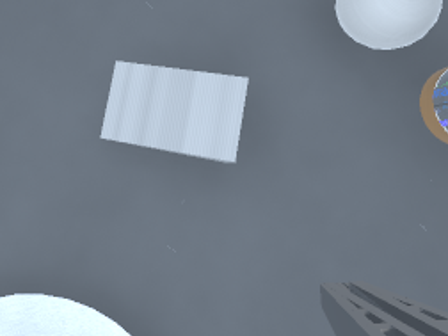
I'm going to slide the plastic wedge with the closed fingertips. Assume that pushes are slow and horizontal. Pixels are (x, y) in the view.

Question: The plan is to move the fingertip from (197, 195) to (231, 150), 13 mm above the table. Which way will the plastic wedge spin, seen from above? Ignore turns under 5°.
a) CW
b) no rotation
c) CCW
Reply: c
